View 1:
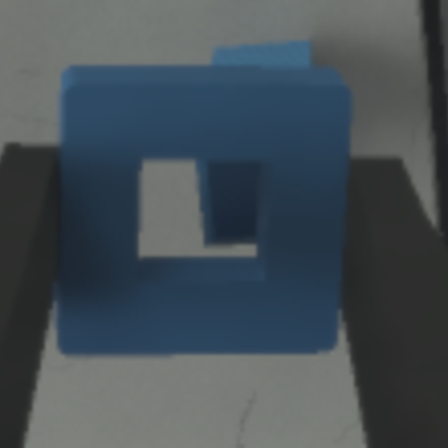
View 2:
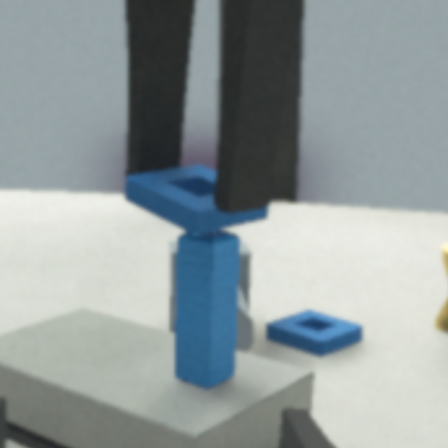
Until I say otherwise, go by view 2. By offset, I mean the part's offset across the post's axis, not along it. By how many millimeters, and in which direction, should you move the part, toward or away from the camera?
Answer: 4 mm toward the camera

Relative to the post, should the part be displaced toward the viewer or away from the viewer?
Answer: Toward the viewer

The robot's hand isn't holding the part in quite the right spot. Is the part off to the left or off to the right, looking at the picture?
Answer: It's off to the left.

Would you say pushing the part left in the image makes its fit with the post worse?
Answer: Yes

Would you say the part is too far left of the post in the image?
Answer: Yes

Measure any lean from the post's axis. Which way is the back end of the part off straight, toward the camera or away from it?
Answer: Toward the camera, by 8°.

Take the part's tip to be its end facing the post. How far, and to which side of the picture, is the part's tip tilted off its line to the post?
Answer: 6° to the left

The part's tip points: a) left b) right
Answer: a

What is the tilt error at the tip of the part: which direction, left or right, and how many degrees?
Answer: Left, 6°

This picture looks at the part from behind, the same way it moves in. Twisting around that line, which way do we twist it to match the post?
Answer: Counterclockwise.
